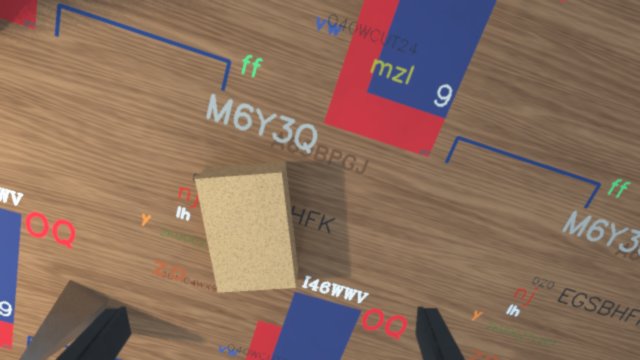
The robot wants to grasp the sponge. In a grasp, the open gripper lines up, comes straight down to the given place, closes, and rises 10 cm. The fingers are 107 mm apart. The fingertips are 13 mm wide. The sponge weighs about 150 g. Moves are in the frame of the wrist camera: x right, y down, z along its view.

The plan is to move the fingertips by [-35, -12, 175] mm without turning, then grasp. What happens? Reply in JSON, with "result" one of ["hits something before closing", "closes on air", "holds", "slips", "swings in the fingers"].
{"result": "holds"}

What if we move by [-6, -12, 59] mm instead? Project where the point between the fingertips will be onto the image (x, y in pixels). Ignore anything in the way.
[273, 257]

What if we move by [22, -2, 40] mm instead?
[328, 285]

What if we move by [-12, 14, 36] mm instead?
[255, 323]
